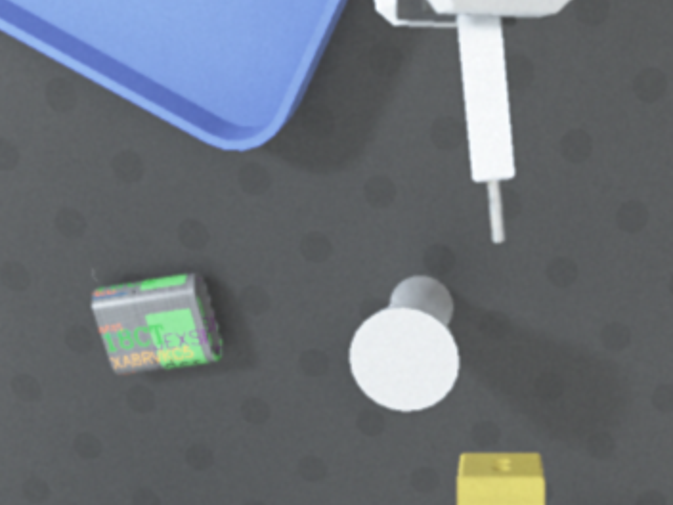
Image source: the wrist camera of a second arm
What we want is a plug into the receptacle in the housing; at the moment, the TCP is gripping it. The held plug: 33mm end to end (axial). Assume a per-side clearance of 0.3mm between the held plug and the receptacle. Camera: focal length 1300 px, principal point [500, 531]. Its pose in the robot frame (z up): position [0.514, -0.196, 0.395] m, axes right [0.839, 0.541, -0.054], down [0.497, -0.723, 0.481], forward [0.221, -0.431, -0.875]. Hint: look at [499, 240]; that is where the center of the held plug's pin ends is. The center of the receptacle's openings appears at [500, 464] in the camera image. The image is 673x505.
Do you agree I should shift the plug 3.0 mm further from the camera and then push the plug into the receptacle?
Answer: Not yet. Swing the plug's back end 5° to the right, pivoting on its leading end. Then make that move, and slide it straight in.
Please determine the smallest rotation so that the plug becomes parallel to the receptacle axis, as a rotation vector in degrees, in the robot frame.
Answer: [0, -1, -5]
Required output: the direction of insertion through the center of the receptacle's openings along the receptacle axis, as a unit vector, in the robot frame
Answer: [0.54, -0.81, 0.22]
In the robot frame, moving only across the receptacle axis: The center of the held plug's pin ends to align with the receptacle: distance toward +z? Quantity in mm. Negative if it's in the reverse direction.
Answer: -2.9
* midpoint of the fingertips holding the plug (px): [471, 18]
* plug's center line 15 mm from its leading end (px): [486, 105]
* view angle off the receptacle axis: 77°
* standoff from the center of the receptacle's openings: 27.6 mm
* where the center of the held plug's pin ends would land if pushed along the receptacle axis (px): [499, 470]
